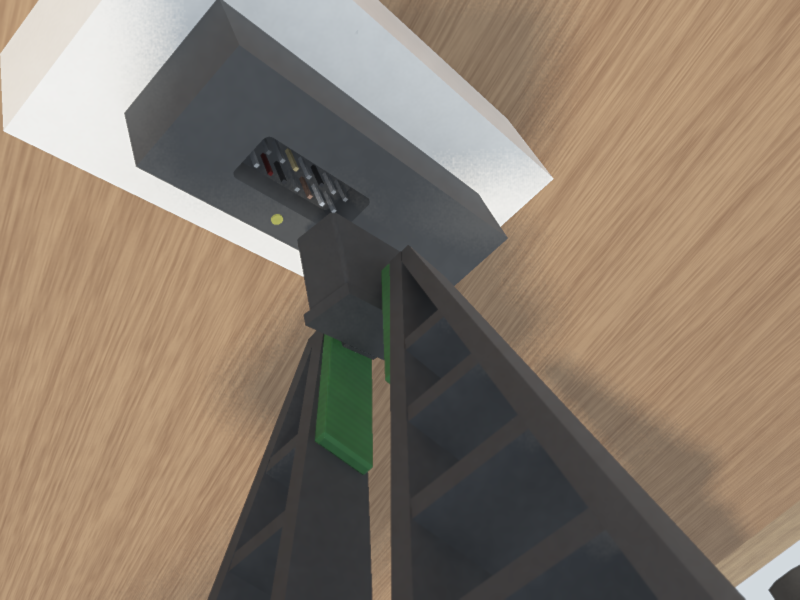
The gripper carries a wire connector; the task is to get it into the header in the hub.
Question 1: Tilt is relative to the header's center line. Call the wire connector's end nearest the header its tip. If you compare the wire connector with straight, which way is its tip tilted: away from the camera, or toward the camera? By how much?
Toward the camera, 3 degrees
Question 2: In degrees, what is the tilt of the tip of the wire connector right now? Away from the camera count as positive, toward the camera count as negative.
-3°
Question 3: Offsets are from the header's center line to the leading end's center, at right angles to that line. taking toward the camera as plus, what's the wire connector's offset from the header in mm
-8.9 mm
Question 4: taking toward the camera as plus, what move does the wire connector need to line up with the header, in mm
+8.9 mm
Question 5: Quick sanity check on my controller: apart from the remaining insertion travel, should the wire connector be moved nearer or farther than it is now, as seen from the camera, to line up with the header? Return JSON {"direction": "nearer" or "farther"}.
{"direction": "nearer"}
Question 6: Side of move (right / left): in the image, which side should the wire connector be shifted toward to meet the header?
Left
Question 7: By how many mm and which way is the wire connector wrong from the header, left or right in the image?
4.4 mm right
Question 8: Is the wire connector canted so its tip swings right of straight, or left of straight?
Right
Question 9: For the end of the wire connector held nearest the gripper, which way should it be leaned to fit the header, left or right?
right
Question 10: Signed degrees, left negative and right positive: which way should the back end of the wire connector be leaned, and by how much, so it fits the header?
+9°
